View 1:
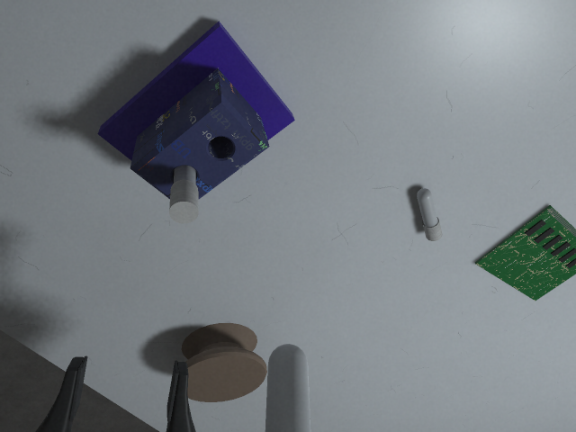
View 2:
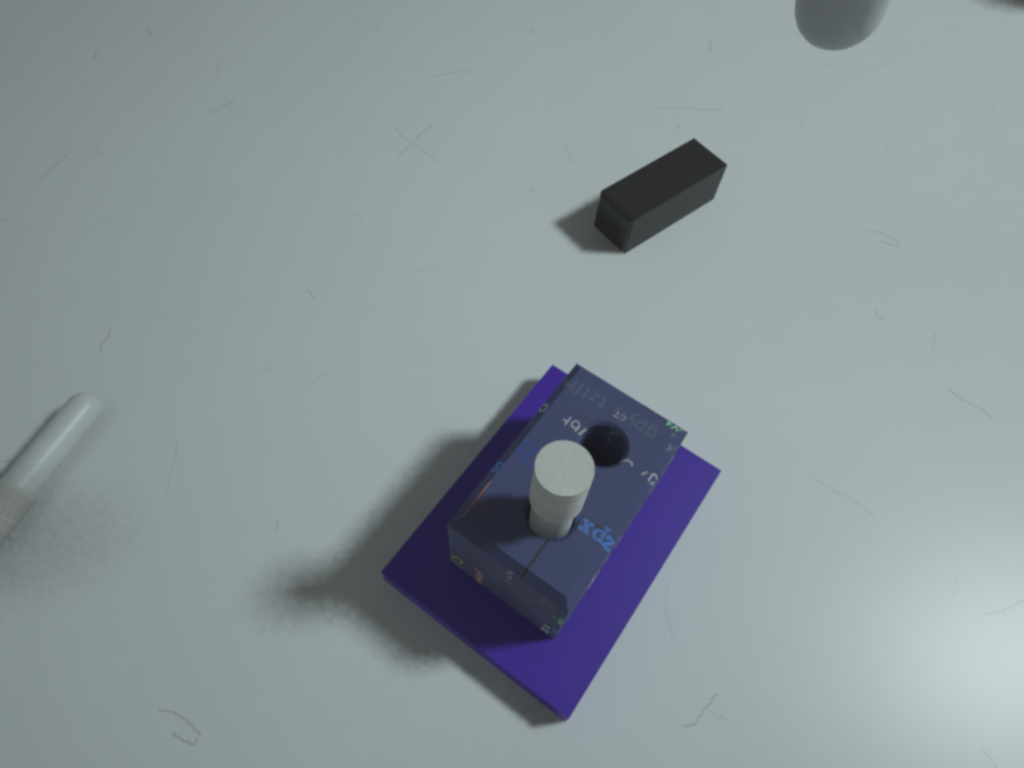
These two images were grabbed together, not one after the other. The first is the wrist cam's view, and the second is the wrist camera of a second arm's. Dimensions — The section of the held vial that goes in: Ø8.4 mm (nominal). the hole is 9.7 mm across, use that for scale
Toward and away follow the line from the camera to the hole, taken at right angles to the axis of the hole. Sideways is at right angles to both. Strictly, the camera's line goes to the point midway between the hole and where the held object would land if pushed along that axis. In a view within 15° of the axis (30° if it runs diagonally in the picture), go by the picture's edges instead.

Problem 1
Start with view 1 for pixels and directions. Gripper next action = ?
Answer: Swing the held vial's tail end 11° right, pivoting on its tip. Shift the held vial 10 mm left. Then push it straight in.
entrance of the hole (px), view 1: [220, 148]
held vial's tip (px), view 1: [287, 347]
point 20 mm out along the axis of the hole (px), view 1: [224, 177]
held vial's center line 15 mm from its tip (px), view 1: [287, 418]
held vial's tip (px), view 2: [829, 40]
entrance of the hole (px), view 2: [602, 444]
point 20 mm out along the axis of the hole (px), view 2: [620, 397]
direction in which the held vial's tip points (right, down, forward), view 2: [0.13, 0.44, 0.89]
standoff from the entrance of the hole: 89 mm
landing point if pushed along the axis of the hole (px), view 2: [645, 430]
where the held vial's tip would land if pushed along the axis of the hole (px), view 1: [246, 145]

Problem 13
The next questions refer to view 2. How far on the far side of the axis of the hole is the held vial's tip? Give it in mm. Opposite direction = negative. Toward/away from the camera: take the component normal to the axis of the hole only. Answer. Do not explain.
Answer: 7

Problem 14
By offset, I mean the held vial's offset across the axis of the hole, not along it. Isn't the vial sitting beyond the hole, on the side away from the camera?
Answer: Yes
